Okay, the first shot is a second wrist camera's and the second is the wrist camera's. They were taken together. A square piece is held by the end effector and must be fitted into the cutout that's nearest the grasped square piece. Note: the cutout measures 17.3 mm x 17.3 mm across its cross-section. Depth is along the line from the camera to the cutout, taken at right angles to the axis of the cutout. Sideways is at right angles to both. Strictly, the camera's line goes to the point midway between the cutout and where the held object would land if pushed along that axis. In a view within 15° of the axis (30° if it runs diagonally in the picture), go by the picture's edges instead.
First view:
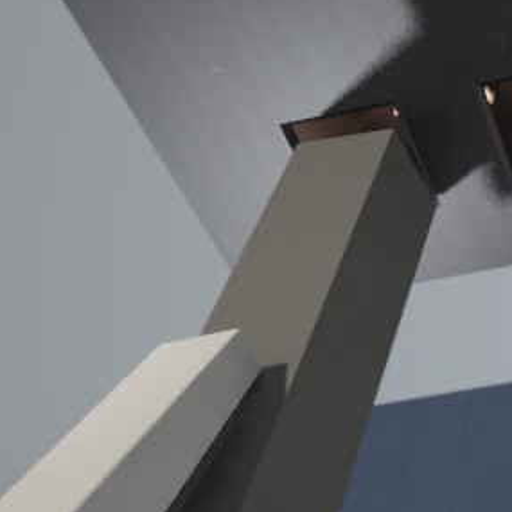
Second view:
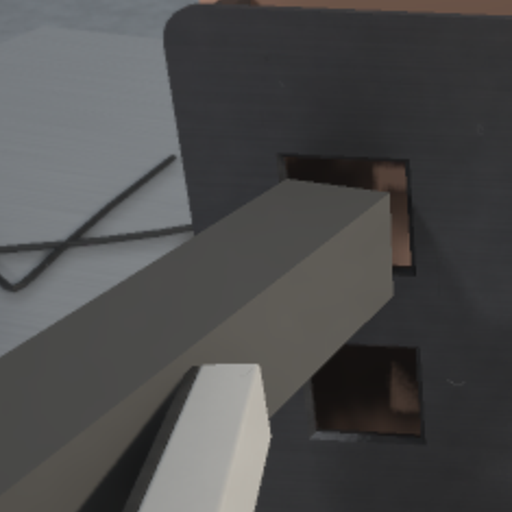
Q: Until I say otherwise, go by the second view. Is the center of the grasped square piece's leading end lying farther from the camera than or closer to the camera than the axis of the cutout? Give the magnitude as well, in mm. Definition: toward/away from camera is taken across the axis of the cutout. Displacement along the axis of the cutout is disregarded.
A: farther, 1.8 mm

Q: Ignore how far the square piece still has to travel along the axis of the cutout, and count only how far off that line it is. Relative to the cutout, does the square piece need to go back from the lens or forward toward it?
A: Forward toward the lens, 1.8 mm.

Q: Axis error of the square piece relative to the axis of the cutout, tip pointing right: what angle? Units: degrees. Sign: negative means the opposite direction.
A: 12

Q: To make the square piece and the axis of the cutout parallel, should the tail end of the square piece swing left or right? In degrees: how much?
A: right, 12 degrees

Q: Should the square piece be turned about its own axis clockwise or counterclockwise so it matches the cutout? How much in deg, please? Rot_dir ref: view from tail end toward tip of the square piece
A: 0 degrees
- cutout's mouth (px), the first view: (362, 166)
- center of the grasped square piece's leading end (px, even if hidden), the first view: (370, 172)
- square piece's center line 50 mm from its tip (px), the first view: (260, 443)
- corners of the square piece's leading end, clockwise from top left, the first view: (306, 143), (392, 130), (431, 199), (351, 210)
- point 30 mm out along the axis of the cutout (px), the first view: (299, 272)
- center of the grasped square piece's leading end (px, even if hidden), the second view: (342, 235)
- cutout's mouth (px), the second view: (347, 216)
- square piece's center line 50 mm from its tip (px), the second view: (113, 416)
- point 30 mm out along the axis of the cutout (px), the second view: (281, 329)
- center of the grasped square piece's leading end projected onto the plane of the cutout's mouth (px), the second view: (347, 228)
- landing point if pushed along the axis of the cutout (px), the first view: (374, 165)

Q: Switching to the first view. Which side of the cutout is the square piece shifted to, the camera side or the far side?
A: The camera side, 1.3 mm.

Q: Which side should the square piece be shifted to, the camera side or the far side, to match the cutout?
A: The far side, 1.3 mm.
